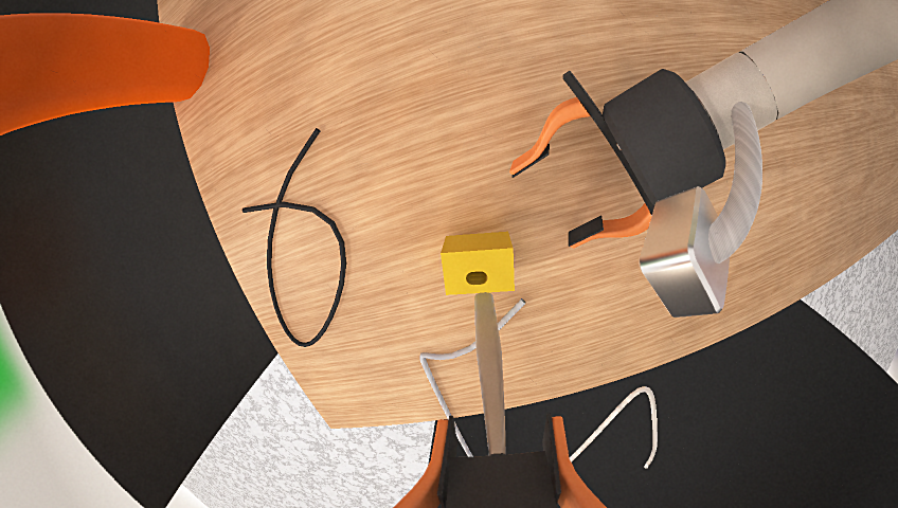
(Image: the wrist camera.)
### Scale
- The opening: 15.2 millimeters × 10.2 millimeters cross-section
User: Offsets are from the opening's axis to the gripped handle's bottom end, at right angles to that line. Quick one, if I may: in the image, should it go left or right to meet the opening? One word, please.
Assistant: left

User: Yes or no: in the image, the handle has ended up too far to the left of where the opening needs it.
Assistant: No

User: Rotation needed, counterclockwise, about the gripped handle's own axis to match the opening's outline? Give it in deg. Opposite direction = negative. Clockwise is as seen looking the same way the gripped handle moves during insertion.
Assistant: 1

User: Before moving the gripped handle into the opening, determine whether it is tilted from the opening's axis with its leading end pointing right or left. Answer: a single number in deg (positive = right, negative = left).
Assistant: -2

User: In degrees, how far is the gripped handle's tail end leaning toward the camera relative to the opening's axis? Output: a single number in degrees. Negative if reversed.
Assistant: 3

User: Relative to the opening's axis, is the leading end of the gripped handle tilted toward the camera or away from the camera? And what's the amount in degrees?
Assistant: Away, 3°

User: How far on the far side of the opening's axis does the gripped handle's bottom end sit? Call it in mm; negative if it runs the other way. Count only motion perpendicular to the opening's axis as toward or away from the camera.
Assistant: 1

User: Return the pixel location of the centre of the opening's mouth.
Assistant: (476,278)

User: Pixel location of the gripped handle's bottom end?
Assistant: (483,295)

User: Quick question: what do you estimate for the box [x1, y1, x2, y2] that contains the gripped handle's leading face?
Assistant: [477, 292, 489, 298]

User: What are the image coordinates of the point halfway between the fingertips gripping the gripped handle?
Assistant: (500,429)

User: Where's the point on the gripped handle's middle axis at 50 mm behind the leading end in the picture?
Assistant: (487,336)

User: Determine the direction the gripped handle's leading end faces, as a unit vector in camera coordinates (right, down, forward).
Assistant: [0.05, -0.30, 0.95]

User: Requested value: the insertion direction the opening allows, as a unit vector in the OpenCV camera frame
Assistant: [0.09, -0.36, 0.93]

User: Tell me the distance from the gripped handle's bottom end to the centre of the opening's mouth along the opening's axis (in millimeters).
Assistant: 24 mm

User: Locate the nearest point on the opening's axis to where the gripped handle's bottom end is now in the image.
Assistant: (476,294)

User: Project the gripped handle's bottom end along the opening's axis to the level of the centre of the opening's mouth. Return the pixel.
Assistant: (483,279)

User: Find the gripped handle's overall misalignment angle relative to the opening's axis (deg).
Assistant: 4°
